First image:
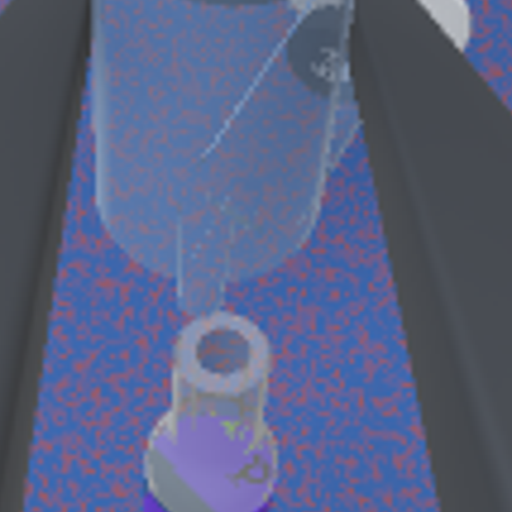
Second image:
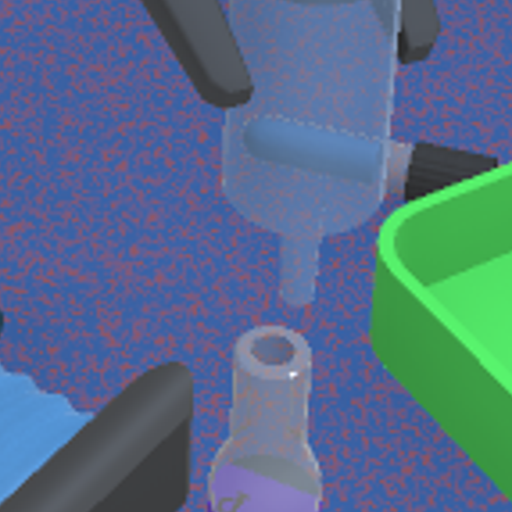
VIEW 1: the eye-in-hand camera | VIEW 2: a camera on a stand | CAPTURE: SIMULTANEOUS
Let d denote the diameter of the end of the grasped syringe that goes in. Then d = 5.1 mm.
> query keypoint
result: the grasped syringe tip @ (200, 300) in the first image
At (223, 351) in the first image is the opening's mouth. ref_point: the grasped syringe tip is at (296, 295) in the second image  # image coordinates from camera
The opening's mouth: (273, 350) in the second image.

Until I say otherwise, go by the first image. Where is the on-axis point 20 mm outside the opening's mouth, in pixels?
(235, 232)

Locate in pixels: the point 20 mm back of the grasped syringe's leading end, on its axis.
(209, 171)

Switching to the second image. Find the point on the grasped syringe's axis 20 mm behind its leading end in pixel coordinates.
(304, 166)

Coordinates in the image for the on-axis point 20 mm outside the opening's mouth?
(280, 227)

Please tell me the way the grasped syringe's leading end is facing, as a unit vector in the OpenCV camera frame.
[0.00, 0.82, 0.57]

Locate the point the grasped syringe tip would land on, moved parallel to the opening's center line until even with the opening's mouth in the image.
(293, 346)

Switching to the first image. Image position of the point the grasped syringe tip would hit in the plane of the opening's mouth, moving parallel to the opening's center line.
(196, 347)

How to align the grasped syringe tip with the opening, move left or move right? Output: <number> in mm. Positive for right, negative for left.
2.6

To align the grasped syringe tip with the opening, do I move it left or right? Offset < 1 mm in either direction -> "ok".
right
